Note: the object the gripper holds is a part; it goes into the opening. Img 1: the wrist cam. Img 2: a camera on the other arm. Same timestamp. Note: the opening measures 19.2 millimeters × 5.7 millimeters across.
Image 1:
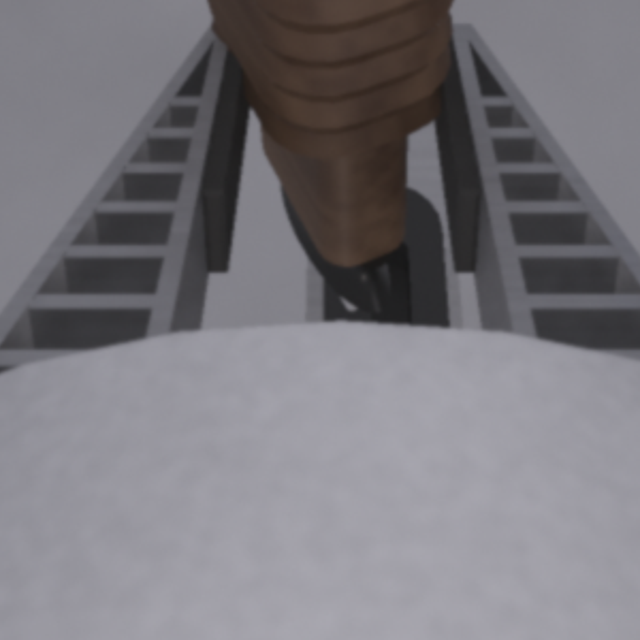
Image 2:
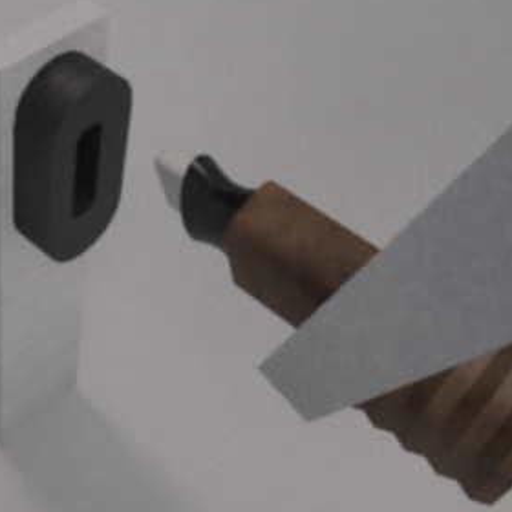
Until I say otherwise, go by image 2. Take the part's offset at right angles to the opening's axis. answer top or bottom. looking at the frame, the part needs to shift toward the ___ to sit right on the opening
bottom
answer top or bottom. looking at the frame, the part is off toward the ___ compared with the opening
top
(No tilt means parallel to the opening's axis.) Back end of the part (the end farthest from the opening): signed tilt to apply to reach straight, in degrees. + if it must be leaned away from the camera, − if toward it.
-2°
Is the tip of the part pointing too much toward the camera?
Yes
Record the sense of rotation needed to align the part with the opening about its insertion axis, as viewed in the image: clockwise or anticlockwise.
clockwise
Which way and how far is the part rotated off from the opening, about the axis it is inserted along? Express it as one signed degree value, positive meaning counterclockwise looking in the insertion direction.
+25°
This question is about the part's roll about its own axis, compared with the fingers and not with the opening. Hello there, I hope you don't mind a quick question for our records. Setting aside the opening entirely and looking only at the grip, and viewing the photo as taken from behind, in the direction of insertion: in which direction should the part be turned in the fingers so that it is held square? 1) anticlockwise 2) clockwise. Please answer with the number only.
2
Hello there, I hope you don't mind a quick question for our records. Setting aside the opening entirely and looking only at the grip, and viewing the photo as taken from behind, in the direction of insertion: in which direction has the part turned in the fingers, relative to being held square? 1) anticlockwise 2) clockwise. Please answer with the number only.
1
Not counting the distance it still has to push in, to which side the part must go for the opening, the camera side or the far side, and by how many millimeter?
To the camera side, 4.4 mm.
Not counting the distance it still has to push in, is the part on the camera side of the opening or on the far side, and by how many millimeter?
On the far side, 4.4 mm.
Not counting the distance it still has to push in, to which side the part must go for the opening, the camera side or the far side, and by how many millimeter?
To the camera side, 4.4 mm.
